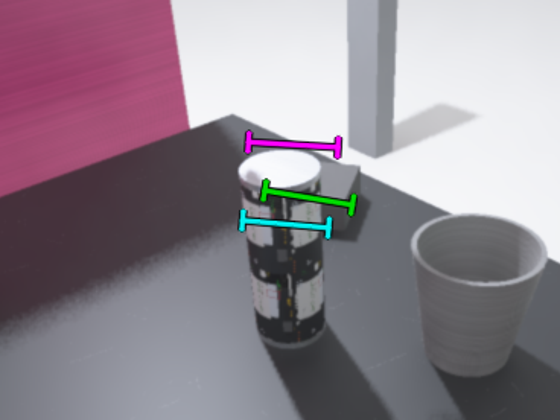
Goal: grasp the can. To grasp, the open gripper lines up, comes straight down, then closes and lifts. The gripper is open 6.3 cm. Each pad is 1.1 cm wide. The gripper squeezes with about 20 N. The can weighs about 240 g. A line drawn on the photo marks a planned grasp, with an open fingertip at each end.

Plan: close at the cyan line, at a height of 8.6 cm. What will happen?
It's held firmly, and lifts cleanly.
